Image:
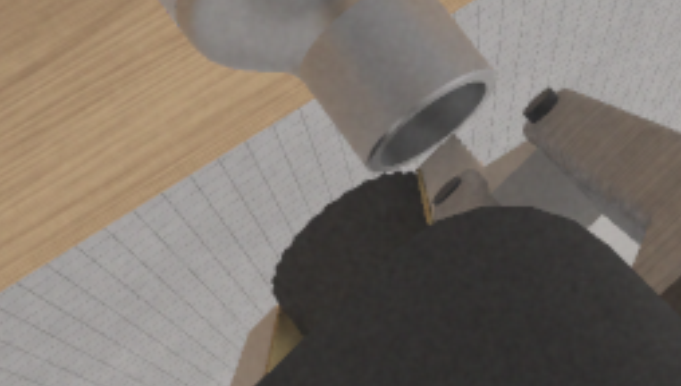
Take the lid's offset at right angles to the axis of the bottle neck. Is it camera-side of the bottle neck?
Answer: No.
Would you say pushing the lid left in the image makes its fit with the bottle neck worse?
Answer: Yes
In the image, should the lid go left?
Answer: No
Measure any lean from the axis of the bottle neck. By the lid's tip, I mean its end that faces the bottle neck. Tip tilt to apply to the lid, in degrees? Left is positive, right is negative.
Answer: -4°
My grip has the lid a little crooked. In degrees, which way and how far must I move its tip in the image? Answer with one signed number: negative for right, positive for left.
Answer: -4°
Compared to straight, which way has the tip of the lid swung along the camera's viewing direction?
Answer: Away from the camera
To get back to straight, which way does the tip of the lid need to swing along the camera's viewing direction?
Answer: Toward the camera
